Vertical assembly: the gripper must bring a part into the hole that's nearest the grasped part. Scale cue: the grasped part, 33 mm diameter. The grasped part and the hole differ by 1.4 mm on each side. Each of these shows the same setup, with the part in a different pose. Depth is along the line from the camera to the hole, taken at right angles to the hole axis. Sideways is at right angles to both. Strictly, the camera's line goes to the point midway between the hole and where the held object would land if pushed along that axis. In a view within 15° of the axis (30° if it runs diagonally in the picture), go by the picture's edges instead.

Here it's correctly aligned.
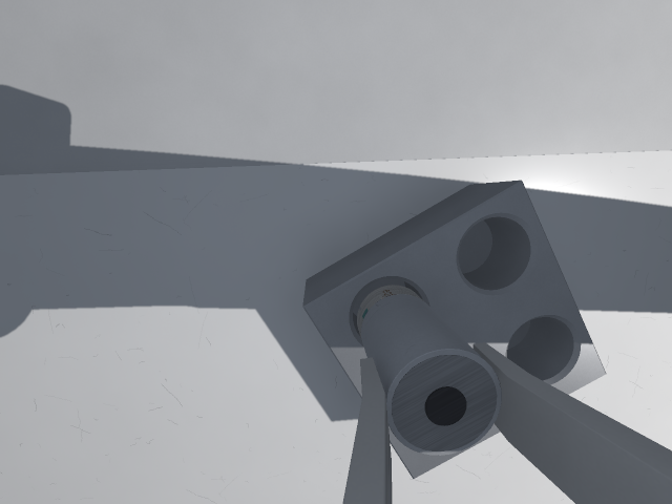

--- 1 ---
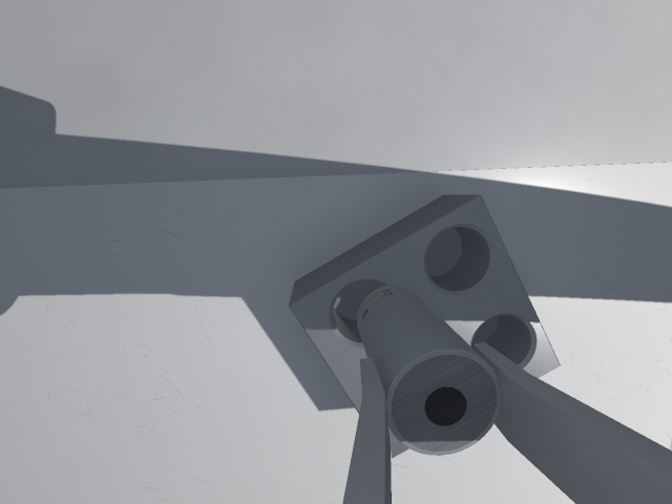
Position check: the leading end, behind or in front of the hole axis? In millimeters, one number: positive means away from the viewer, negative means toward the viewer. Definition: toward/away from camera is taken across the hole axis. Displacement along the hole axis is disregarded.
-2.0
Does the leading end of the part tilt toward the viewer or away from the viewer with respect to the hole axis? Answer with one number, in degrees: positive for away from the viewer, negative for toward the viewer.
0
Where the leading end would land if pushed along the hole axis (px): [381, 302]
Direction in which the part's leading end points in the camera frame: [-0.06, -0.18, 0.98]

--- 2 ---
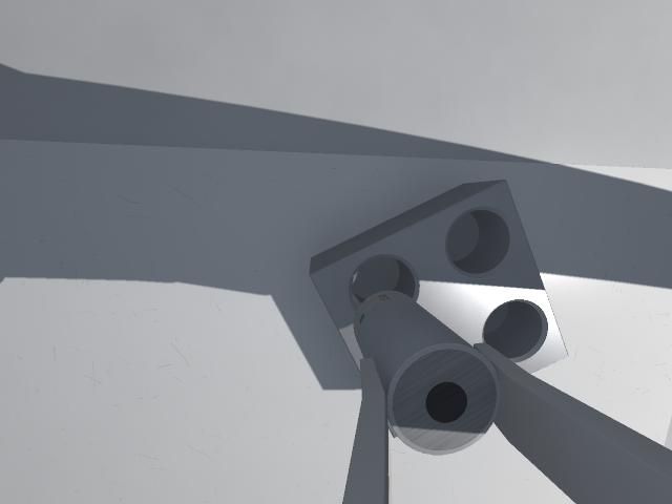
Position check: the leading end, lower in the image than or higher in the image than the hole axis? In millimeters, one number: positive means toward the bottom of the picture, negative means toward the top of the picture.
+9.3
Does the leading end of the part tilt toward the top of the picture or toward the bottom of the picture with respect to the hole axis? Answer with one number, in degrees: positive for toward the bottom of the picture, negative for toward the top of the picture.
+4
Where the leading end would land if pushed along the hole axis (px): [377, 305]
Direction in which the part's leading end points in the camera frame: [-0.09, -0.11, 0.99]

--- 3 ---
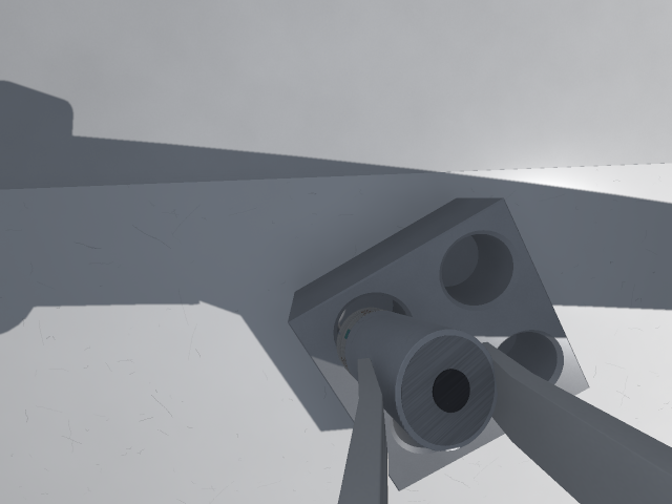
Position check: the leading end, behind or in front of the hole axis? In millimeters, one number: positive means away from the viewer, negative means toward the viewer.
+1.8
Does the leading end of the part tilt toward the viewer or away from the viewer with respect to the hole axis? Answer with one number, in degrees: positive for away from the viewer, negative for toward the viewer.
+9
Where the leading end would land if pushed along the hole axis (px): [368, 337]
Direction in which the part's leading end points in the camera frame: [-0.26, 0.07, 0.96]

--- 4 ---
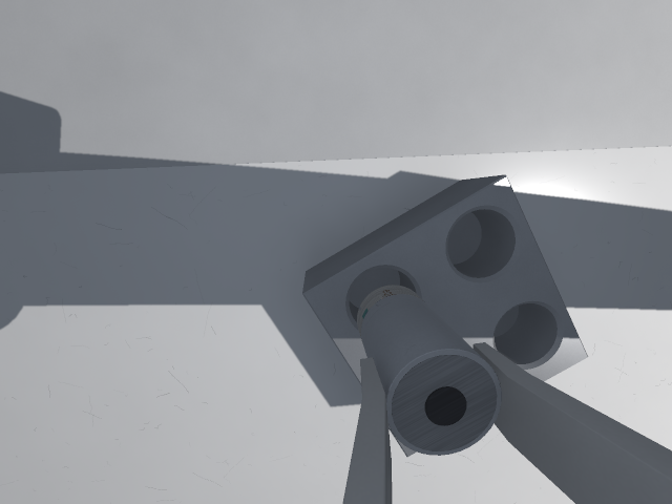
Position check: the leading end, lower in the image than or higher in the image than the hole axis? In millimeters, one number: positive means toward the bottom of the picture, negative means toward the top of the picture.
+2.9
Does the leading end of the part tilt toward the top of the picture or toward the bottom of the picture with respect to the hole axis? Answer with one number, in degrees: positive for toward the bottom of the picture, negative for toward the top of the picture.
0
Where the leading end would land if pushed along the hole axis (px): [385, 307]
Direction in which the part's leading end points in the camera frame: [-0.06, -0.18, 0.98]

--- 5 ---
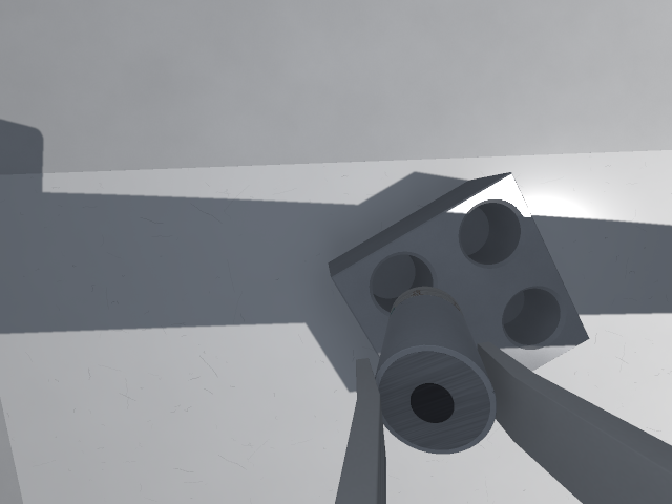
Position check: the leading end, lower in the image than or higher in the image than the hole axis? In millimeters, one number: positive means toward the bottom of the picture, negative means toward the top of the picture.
+8.0
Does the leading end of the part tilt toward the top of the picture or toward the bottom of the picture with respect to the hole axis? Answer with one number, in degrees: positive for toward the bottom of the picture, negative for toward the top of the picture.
-1
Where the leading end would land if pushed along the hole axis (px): [405, 299]
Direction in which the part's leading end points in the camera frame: [0.25, -0.16, 0.95]

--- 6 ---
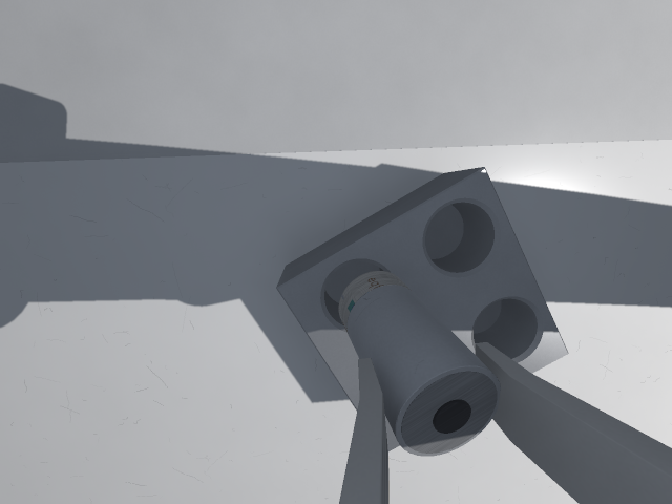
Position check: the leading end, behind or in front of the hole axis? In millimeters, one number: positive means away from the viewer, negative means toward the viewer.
-0.1
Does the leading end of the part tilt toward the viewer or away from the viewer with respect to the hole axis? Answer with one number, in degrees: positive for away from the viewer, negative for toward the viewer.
-14
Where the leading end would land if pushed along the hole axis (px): [368, 293]
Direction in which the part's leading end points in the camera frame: [-0.24, -0.36, 0.90]

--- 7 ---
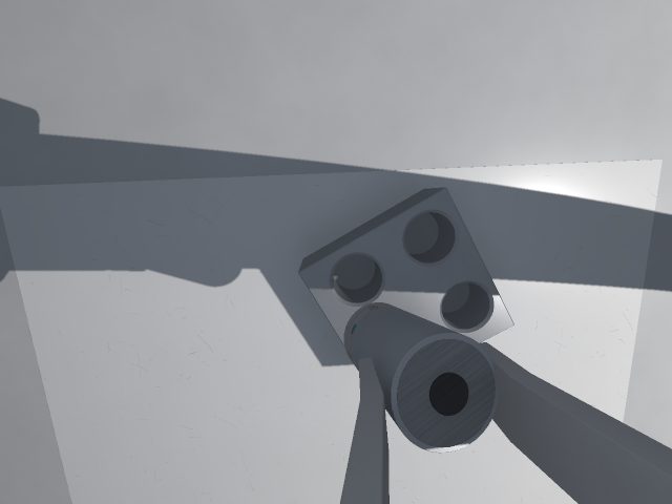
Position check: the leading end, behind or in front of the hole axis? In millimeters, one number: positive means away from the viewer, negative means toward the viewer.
+7.8
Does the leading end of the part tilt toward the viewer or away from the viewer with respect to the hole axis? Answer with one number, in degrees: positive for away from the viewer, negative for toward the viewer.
+8
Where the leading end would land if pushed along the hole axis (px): [360, 290]
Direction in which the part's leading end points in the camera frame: [-0.18, 0.02, 0.98]
